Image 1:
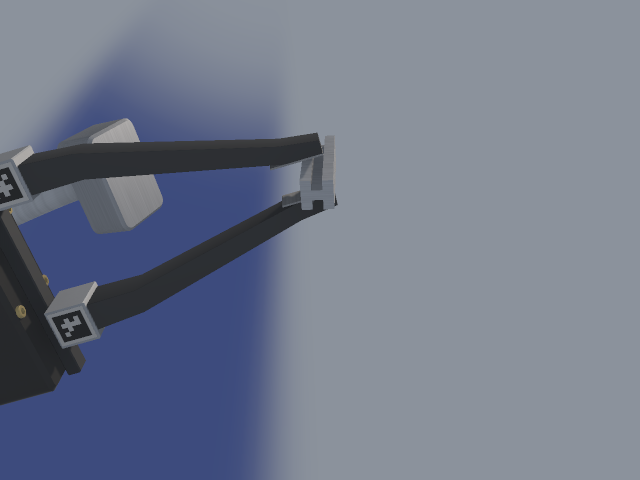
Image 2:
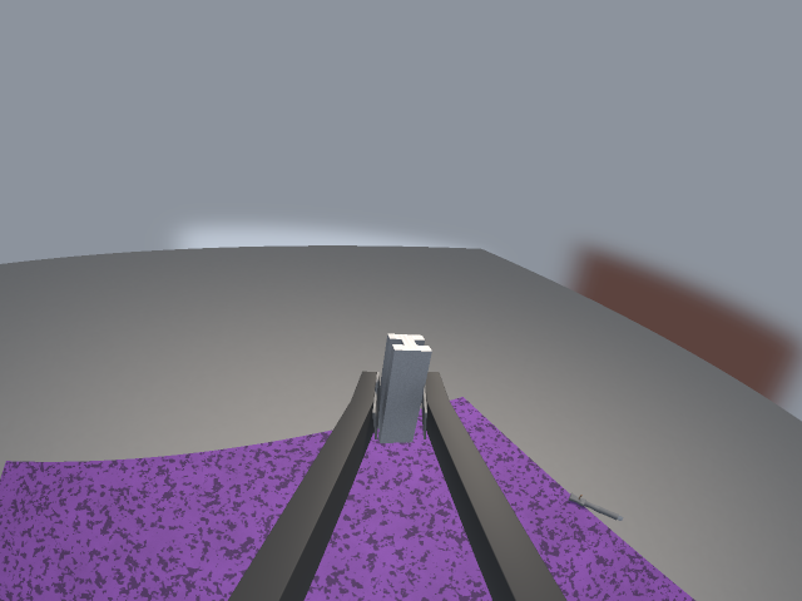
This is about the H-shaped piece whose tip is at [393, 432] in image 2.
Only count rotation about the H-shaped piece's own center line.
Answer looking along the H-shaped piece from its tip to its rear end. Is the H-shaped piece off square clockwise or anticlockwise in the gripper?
Clockwise
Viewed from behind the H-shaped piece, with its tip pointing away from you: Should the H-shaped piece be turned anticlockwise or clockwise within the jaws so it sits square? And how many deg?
Clockwise, 13°
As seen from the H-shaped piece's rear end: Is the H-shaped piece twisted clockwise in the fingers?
No
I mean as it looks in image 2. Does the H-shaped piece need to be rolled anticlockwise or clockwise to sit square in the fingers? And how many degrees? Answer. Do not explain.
Clockwise, 13°
